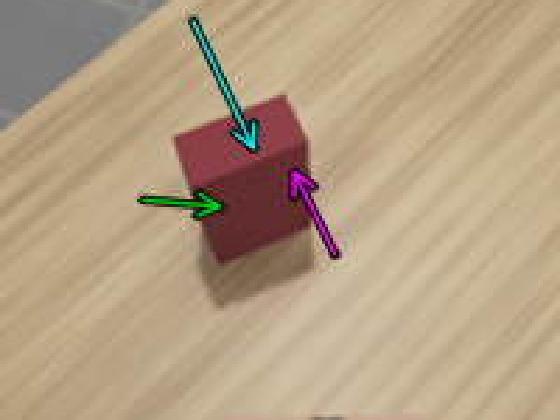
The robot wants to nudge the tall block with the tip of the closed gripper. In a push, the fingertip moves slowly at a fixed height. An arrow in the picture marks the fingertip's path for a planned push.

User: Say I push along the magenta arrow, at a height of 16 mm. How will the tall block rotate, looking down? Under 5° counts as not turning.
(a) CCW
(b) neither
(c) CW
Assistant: a

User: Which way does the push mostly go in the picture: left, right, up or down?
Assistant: up

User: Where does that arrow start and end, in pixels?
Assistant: From (335, 255) to (294, 172)
